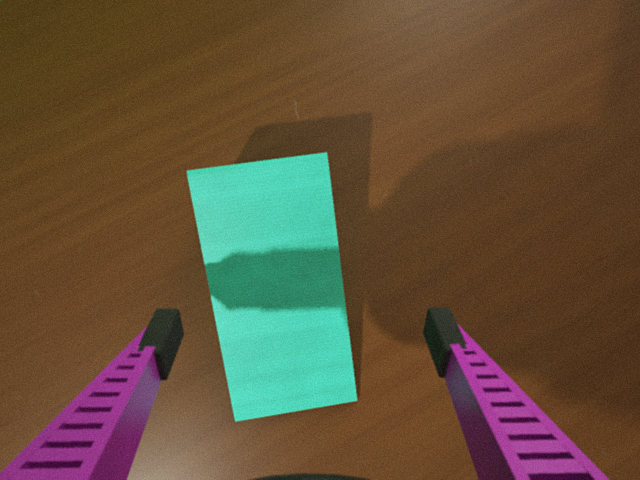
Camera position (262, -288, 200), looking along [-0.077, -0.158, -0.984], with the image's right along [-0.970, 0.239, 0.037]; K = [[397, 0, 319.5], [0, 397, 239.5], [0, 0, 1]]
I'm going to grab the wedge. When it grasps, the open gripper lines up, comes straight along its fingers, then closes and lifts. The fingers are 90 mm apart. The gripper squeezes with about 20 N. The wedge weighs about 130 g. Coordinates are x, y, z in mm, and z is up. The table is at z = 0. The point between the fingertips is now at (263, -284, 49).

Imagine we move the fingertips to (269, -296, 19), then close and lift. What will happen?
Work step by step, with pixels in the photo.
Open fingertips: (183, 296) and (384, 296)
Their height above the table: 19 mm
Way in: clear.
The fingers overlap it by 7 mm from their tips.
Width at the pads: 59 mm
Once gripped, the pads press on it about 10° from head-on.
Weight: about 130 g
Center of mass: (275, 261)
The pads can hold that.
Answer: It's held firmly, and lifts cleanly.
